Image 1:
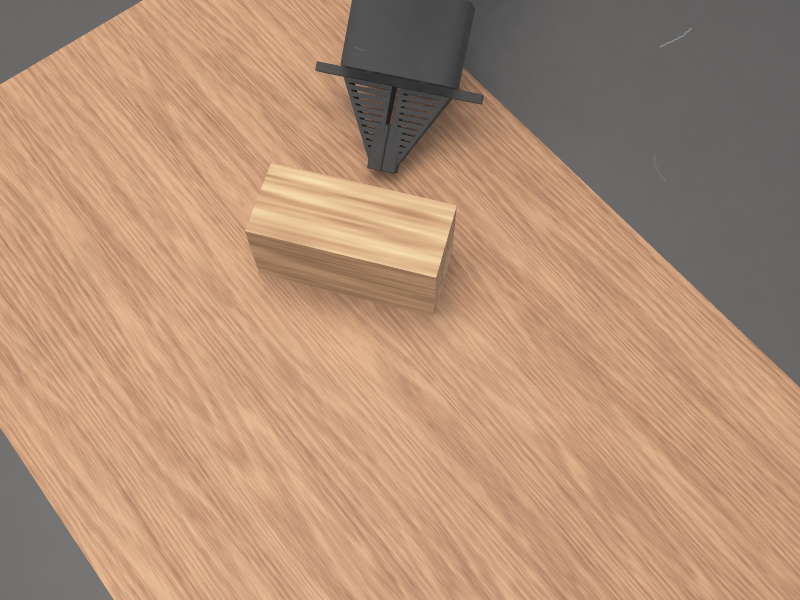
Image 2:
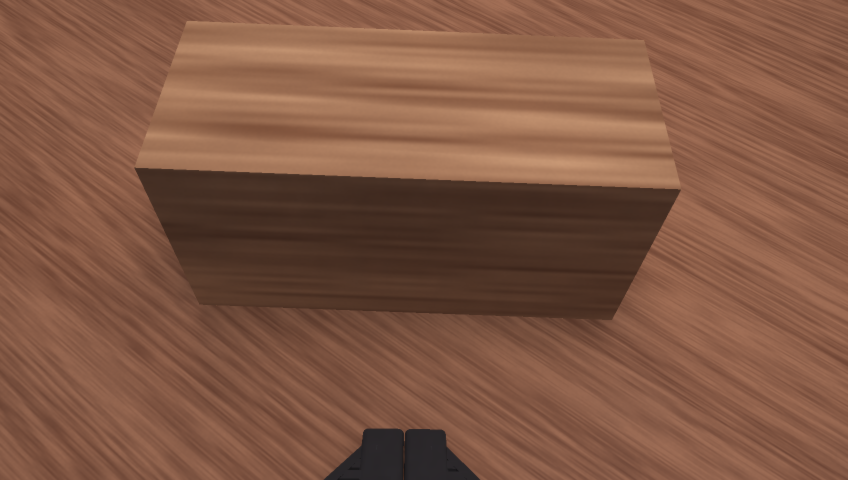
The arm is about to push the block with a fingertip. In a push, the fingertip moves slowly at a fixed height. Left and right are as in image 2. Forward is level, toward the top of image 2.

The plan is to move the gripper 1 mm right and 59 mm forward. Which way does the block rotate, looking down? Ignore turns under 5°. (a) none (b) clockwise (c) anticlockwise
a
